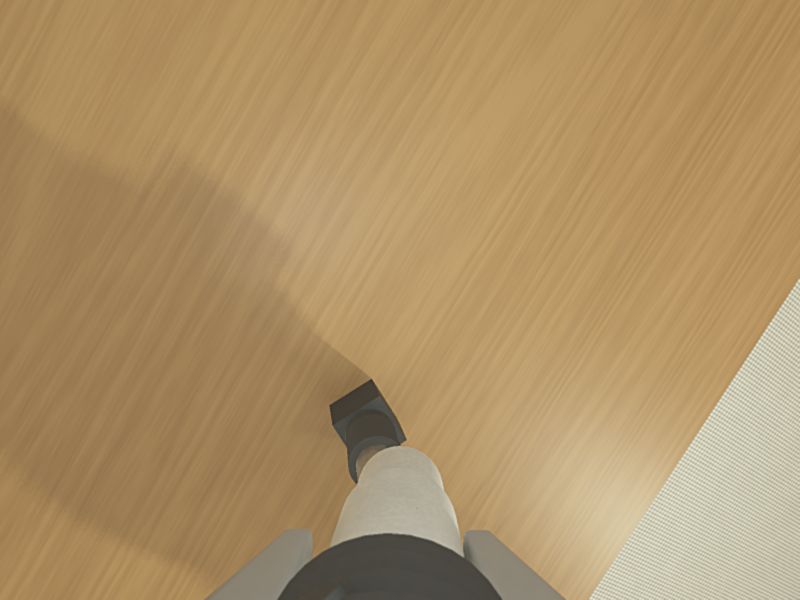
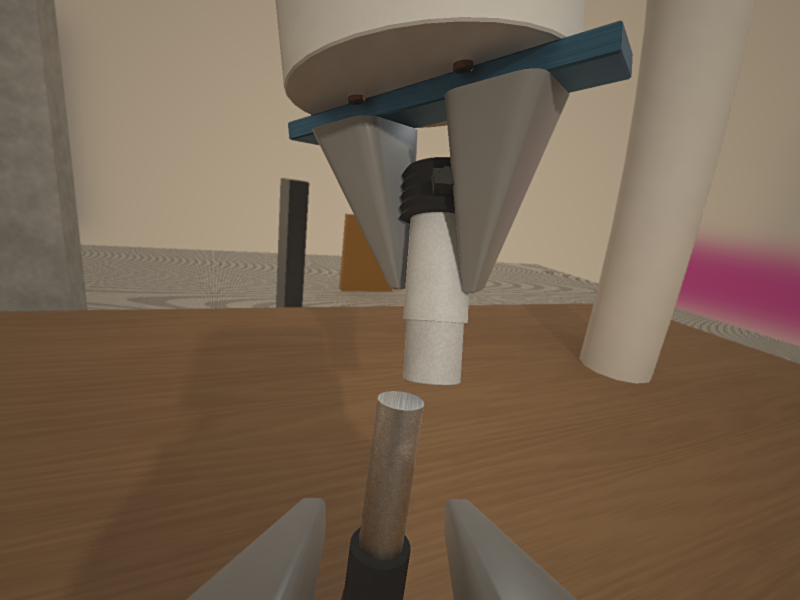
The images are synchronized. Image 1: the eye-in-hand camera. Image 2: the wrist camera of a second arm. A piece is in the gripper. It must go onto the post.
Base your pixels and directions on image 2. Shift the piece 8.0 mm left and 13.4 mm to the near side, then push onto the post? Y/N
No. Swing the piece's back end 5° right and 11° to the near side, pivoting on its leading end. Then make that move, and push it straight on.
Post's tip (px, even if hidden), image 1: (396, 551)
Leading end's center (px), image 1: (400, 488)
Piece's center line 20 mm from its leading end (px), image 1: (397, 531)
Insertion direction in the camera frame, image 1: [-0.14, -0.07, 0.99]
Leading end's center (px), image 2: (431, 380)
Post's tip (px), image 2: (400, 400)
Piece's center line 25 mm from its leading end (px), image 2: (436, 300)
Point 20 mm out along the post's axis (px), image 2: (410, 330)
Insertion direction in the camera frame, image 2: [-0.13, 0.98, 0.14]
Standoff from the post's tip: 2.6 mm
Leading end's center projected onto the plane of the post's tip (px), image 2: (430, 388)
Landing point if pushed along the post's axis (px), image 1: (398, 482)
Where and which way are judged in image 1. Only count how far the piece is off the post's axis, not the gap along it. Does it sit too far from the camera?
No.
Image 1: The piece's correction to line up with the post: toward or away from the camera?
Away
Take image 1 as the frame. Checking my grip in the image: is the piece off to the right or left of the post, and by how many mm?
Right, 4.2 mm
